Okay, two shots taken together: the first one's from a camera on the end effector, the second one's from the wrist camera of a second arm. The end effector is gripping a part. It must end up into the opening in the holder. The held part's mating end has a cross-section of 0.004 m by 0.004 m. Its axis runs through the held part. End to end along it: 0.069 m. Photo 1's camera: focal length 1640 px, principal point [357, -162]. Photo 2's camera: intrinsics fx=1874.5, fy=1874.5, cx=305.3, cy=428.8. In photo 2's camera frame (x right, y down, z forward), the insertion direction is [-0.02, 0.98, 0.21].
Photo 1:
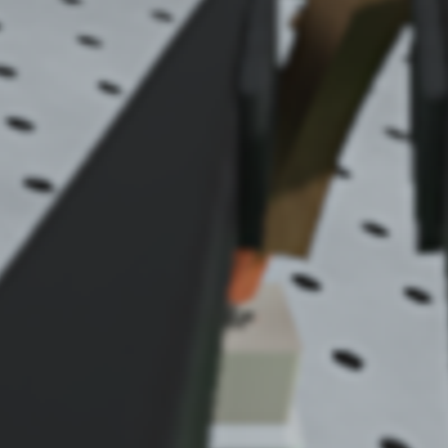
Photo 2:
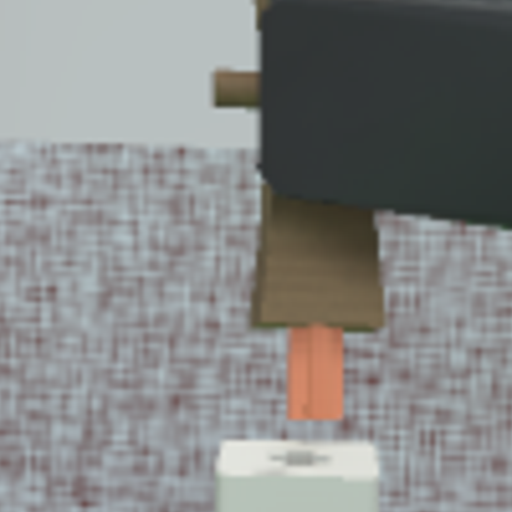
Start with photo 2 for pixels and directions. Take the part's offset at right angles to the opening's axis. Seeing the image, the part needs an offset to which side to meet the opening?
The left
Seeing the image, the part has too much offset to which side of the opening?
The right
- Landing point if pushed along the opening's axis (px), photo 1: [227, 321]
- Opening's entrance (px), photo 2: [298, 458]
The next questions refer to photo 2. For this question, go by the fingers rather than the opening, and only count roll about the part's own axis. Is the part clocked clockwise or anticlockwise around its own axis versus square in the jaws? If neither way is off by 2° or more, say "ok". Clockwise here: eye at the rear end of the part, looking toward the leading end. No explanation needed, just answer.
Anticlockwise
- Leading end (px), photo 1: [232, 292]
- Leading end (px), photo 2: [314, 419]
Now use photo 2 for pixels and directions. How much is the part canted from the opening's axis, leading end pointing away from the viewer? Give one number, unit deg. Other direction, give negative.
-13
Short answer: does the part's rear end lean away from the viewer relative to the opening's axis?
Yes
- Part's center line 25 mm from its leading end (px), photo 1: [332, 61]
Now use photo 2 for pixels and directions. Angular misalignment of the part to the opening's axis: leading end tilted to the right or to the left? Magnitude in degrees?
0°
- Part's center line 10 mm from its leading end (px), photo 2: [316, 289]
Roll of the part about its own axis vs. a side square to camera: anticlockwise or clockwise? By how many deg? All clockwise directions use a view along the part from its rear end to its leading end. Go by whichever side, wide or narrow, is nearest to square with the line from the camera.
Can't tell exactly from this view: probably between 11° clockwise and 35° anticlockwise. A closer look or another angle would help.
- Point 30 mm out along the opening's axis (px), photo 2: [307, 63]
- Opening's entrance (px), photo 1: [231, 314]
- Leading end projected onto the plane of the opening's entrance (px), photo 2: [313, 460]
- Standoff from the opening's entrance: 3.2 mm
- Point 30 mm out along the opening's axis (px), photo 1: [280, 29]
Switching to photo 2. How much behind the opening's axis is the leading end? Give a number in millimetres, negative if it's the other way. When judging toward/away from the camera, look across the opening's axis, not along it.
-0.6
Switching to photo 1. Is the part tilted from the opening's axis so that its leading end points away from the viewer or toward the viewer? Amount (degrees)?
Toward, 4°
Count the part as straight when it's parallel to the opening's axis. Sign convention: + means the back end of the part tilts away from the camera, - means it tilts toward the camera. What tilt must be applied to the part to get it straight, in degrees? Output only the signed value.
-4
